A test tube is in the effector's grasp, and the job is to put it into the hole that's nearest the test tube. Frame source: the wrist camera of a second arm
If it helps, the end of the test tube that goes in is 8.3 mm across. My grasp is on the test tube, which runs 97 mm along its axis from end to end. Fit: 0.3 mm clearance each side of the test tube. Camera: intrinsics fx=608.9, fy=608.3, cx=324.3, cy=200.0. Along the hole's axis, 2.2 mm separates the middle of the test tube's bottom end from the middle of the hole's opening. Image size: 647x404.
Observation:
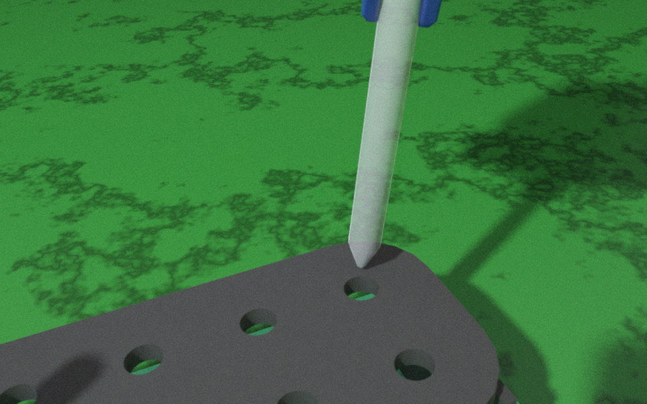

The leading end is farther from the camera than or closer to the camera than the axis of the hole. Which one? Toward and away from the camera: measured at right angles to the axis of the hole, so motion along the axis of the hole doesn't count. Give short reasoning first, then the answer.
Leading end at x=361, y=265, hole at x=361, y=288
Gap along the axis ≈ 2.2 mm
Pushed straight in, it lands at x=361, y=271
Its miss has a component of 16.4 px farther from the camera
Scale that way ≈ 2.59 px/mm
Offset = 16.4 / 2.59 = 6.3 mm
Answer: farther

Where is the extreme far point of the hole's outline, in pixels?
x=360, y=276

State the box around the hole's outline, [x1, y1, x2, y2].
[343, 276, 378, 300]

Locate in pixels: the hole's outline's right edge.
x=378, y=287

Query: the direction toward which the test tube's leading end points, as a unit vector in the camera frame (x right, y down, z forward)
[-0.08, 0.83, 0.56]

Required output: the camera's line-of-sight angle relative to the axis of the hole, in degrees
48°

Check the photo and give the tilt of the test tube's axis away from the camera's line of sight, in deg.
51°

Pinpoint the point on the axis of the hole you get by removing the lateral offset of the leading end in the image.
x=361, y=281

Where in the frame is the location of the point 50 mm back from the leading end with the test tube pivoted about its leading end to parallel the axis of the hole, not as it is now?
x=355, y=85

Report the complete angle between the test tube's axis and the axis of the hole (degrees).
8°
